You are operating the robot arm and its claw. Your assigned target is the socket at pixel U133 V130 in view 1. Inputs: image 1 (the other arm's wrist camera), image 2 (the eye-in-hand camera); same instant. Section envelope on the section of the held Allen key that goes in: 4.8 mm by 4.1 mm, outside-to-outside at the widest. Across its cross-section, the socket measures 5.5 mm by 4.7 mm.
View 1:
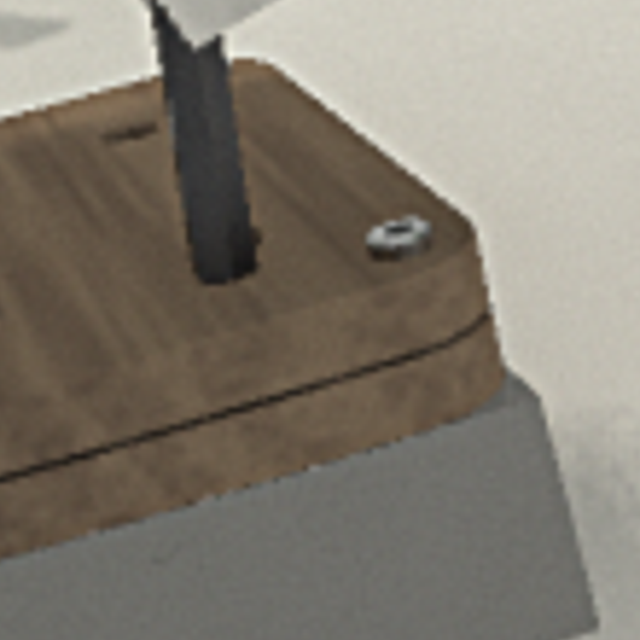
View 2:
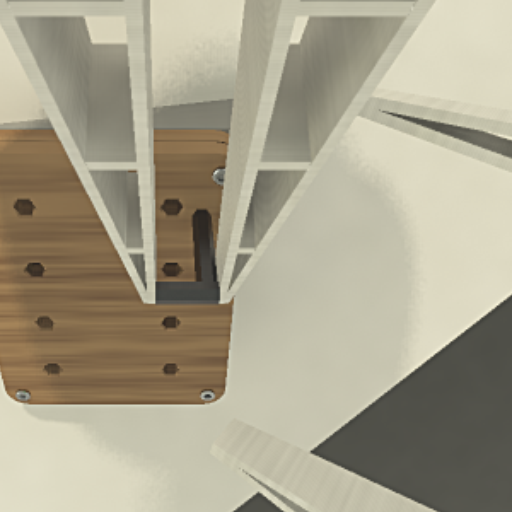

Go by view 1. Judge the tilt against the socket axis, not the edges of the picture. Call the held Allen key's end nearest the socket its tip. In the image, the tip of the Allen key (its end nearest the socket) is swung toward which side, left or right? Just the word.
left
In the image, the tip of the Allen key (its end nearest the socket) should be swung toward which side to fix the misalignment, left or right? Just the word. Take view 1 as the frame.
right
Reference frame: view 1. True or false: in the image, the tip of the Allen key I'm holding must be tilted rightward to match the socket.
True
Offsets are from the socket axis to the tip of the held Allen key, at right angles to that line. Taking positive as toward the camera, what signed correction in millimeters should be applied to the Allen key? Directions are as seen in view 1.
-43 mm
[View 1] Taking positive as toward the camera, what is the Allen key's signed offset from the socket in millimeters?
+43 mm
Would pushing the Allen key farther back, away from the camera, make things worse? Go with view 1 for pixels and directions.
No
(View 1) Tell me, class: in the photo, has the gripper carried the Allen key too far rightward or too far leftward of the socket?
It has carried it too far rightward.
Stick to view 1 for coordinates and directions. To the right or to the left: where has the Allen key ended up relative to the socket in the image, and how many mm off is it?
To the right, 4 mm
